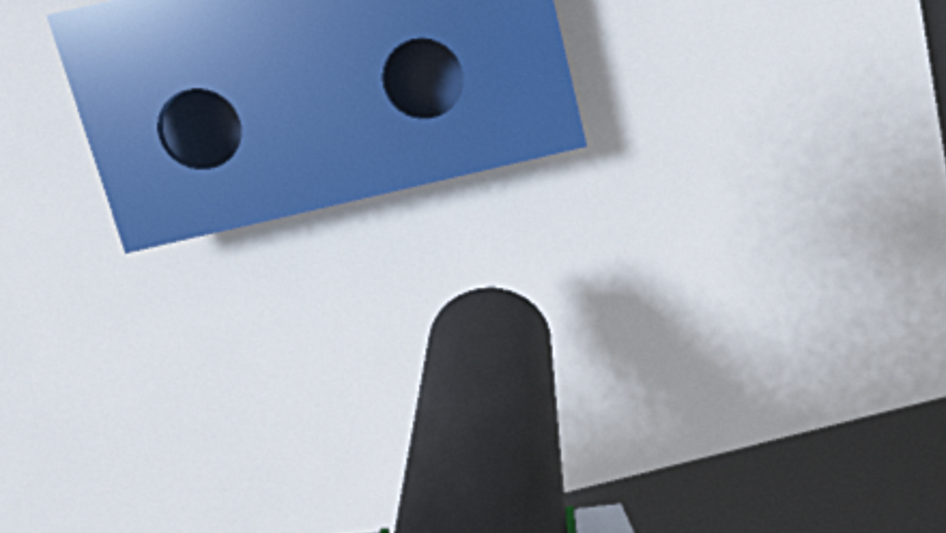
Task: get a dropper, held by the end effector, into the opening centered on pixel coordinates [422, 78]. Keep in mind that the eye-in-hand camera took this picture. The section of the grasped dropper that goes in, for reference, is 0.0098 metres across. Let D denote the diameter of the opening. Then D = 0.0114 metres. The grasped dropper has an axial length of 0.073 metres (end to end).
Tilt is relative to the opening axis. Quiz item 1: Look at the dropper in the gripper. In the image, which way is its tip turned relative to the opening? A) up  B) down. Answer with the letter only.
A
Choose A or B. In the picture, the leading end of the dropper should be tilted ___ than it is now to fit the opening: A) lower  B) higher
A
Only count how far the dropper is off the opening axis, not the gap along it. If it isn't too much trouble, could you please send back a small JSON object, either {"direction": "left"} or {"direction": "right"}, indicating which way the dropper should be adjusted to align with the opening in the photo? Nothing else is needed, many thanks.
{"direction": "left"}
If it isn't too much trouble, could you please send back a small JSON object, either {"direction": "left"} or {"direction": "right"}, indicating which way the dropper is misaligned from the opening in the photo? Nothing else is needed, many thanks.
{"direction": "right"}
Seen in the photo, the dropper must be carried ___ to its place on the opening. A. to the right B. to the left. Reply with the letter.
B
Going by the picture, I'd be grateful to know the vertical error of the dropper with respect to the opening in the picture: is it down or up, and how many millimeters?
Down, 29 mm
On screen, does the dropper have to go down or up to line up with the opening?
Up
